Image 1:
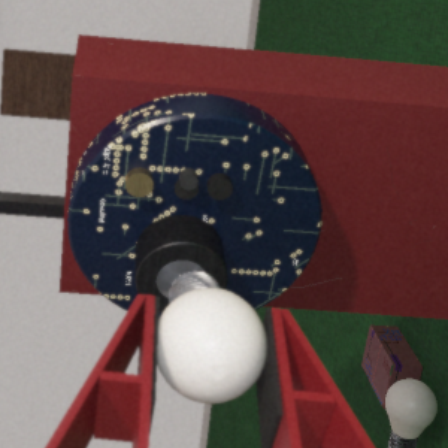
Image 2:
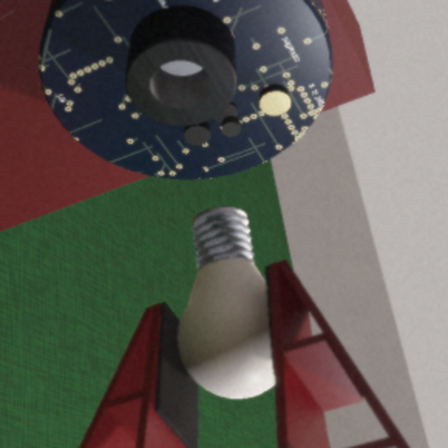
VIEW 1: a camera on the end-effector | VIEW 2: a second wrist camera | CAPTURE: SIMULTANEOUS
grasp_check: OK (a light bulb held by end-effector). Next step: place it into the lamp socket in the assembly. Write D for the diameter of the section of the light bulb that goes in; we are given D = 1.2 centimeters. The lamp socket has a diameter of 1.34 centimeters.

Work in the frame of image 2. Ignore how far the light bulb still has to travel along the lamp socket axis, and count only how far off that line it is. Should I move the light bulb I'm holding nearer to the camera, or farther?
I should move it nearer.

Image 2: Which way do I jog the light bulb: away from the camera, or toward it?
toward

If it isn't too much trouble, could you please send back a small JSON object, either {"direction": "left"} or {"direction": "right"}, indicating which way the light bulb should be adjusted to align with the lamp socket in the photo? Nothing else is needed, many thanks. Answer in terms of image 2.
{"direction": "left"}

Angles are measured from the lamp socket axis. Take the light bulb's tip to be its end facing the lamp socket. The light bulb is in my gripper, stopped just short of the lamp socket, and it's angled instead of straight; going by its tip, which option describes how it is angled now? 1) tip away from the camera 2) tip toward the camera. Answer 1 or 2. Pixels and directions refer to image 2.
2

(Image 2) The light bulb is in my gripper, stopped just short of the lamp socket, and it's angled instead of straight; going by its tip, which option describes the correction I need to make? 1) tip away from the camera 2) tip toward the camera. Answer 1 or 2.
1

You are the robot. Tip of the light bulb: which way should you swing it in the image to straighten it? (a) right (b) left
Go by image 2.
a
